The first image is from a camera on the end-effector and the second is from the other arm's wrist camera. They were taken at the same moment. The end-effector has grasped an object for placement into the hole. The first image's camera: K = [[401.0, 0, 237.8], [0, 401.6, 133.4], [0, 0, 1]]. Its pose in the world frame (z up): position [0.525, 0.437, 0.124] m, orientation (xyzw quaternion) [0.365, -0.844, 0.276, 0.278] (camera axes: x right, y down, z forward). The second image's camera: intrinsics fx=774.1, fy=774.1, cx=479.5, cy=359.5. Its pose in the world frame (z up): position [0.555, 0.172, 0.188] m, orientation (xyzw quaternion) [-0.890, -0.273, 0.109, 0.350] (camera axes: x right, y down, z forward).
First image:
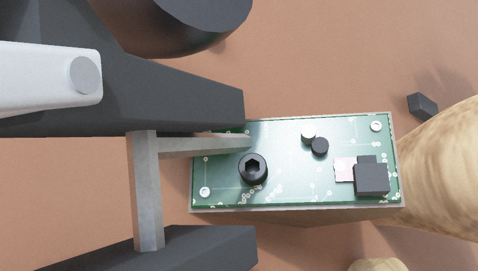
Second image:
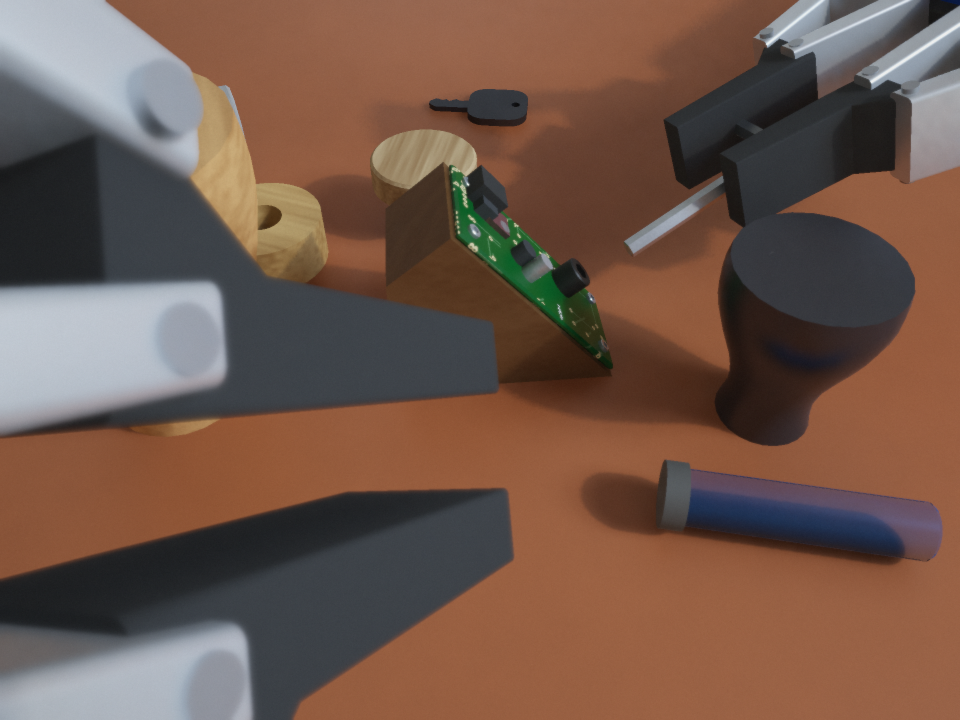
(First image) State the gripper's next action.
Tilt the object's rear end 20° right and 14° away from the camera, pivoting on its tip. Shift the object 3 mm towards the camera. Then guide it straight in.
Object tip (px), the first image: [245, 142]
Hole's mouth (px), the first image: [252, 166]
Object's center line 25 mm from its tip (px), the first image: [211, 143]
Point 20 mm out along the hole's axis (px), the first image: [245, 148]
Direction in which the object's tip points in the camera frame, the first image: [0.37, 0.01, 0.93]
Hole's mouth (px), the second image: [581, 271]
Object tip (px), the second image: [627, 249]
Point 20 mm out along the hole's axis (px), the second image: [634, 235]
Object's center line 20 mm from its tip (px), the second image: [682, 213]
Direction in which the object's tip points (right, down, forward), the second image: [-0.83, 0.55, 0.02]
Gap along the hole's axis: 17 mm
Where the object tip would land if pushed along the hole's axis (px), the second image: [583, 278]
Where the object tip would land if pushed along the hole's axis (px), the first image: [250, 157]
